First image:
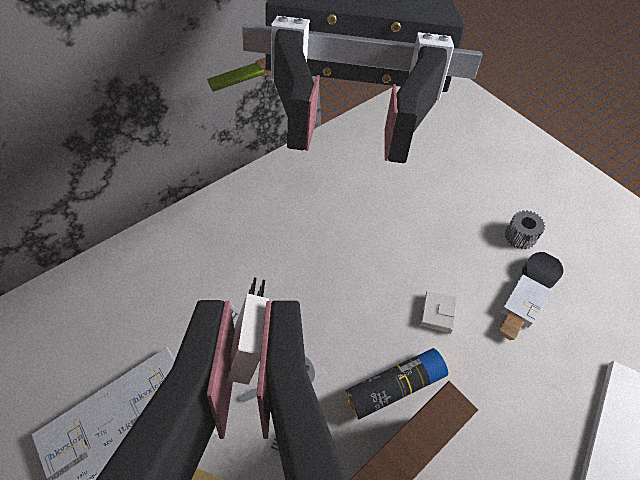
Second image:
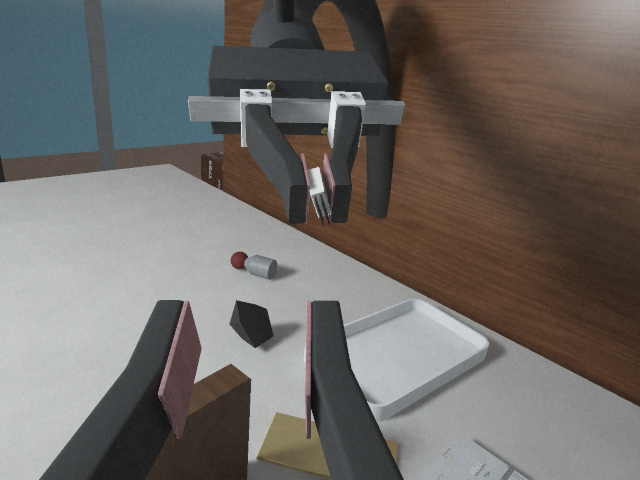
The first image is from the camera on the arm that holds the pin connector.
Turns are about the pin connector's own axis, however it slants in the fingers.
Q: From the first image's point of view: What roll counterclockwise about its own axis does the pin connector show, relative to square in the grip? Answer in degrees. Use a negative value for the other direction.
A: -19.4
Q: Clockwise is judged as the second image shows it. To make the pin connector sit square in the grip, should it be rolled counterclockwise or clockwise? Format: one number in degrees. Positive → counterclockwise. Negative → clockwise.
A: -19.4
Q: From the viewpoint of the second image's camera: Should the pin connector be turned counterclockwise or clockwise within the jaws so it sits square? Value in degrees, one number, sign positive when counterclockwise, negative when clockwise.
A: -19.4
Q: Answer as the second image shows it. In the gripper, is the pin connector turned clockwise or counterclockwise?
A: Counterclockwise
